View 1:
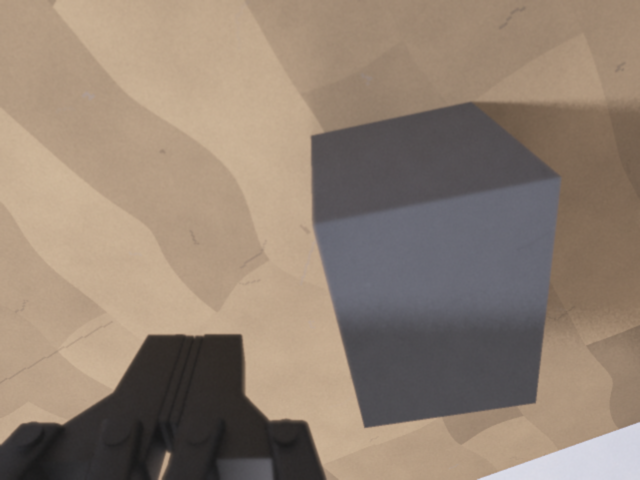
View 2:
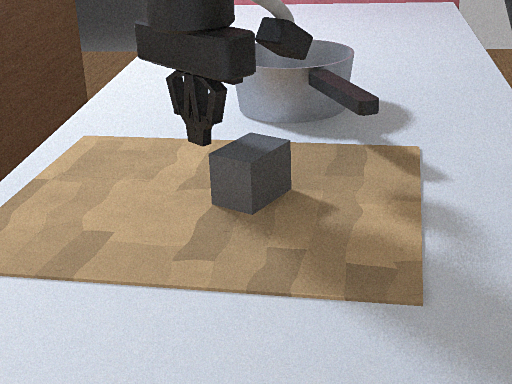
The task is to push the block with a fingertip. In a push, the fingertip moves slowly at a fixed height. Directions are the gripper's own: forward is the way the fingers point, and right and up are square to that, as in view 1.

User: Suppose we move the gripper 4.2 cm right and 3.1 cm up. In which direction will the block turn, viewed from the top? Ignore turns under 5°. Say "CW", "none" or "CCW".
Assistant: CW

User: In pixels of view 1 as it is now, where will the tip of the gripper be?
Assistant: (387, 238)

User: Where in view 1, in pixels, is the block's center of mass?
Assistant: (418, 263)

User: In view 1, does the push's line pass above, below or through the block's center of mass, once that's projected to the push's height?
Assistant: Above it
